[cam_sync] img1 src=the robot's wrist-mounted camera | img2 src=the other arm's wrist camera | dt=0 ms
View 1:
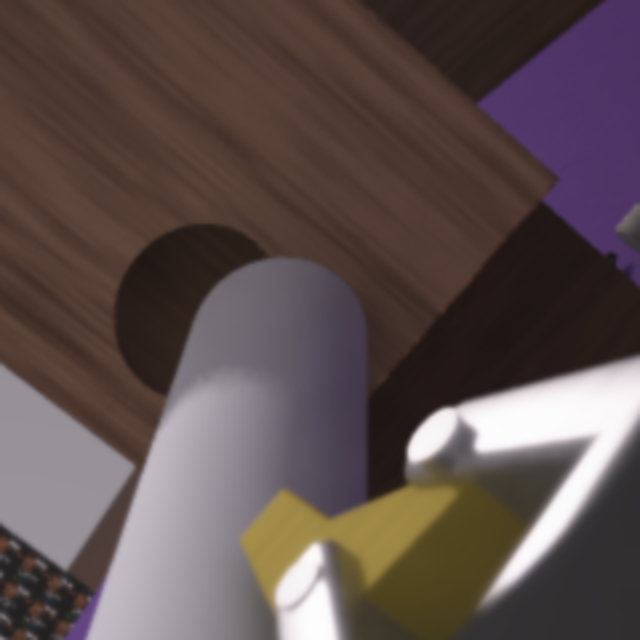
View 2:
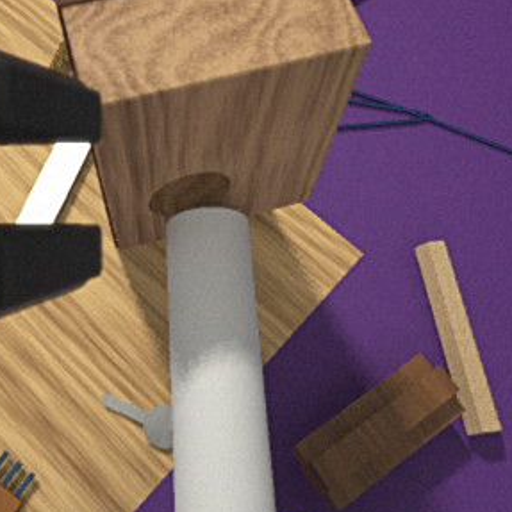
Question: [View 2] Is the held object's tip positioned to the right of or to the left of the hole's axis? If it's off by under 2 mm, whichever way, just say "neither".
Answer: right
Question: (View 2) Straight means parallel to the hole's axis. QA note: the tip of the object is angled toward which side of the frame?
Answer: Right
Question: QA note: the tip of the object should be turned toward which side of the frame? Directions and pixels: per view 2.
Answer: Left
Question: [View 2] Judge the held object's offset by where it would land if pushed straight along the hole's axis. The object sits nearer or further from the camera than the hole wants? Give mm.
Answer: Further, 14 mm.
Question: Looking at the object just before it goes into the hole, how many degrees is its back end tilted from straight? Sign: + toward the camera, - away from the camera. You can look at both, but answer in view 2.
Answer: +2°
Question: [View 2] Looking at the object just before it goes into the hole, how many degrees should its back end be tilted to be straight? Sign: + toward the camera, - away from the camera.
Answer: -2°
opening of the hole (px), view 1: [198, 315]
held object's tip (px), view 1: [276, 347]
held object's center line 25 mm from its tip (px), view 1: [267, 401]
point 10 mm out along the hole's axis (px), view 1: [201, 323]
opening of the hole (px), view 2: [190, 195]
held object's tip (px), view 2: [207, 225]
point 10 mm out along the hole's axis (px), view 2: [198, 218]
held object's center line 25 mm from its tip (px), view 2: [211, 287]
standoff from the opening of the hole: 8 mm
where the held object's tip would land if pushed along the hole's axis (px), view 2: [201, 208]
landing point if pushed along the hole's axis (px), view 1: [272, 340]
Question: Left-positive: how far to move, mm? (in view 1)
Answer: 14 mm
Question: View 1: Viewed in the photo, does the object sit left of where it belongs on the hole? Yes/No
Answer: No
